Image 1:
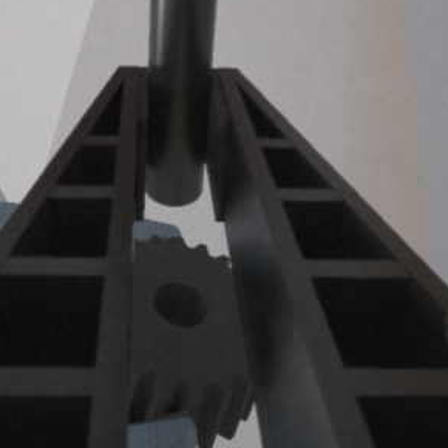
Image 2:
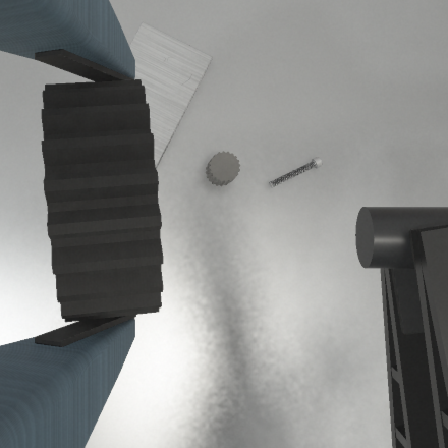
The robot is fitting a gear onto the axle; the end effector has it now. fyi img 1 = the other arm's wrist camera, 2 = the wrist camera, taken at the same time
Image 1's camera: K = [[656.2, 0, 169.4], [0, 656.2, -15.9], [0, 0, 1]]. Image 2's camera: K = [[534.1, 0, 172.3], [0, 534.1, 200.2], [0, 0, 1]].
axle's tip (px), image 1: (173, 186)
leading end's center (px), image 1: (180, 304)
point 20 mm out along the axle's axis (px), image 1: (169, 272)
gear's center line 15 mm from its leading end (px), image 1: (164, 359)
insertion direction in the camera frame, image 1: [0.04, -0.91, -0.40]
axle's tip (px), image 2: (364, 237)
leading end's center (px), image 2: (147, 196)
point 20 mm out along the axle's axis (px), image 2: (241, 236)
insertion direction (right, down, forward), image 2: [1.00, 0.00, -0.06]
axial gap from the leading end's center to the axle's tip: 36 mm
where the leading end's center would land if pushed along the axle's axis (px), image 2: (358, 196)
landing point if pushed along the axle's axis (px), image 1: (189, 160)
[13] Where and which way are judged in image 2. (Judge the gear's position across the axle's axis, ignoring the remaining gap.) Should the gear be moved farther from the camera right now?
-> No
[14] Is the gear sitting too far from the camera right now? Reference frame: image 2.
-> Yes
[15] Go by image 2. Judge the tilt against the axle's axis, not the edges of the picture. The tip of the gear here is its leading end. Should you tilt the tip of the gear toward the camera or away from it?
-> toward
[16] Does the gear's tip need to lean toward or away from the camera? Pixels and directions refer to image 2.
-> It needs to lean toward the camera.
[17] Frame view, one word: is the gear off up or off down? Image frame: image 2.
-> up
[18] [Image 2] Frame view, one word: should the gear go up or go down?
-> down
